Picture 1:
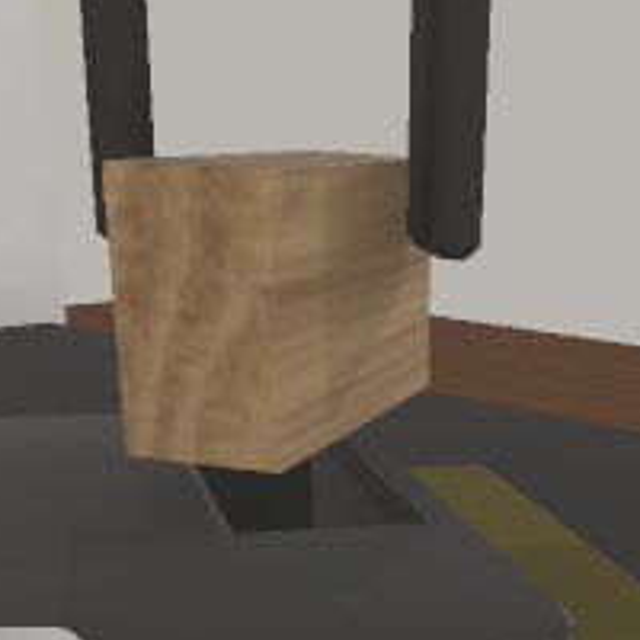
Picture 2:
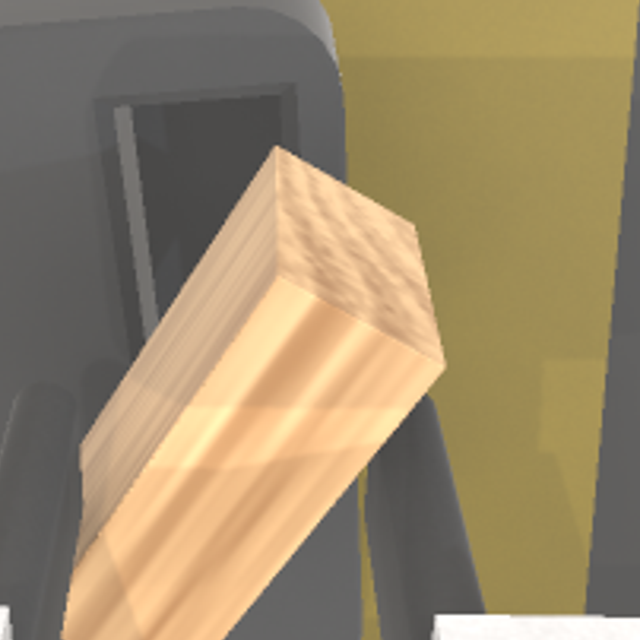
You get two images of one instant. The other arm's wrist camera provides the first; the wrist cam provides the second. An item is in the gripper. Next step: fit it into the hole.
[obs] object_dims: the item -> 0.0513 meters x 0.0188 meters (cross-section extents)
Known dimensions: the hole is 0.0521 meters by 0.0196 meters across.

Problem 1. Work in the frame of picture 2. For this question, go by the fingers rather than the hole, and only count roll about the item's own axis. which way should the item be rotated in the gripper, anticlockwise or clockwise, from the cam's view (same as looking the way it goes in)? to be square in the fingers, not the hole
anticlockwise
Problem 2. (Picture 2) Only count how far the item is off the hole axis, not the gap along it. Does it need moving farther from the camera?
No.
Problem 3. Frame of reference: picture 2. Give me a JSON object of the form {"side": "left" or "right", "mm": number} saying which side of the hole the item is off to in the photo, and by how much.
{"side": "right", "mm": 2}
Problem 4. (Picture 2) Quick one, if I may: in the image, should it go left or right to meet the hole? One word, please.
left
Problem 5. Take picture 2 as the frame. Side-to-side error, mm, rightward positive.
2 mm
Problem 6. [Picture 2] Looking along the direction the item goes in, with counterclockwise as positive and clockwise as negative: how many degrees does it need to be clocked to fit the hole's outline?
35°
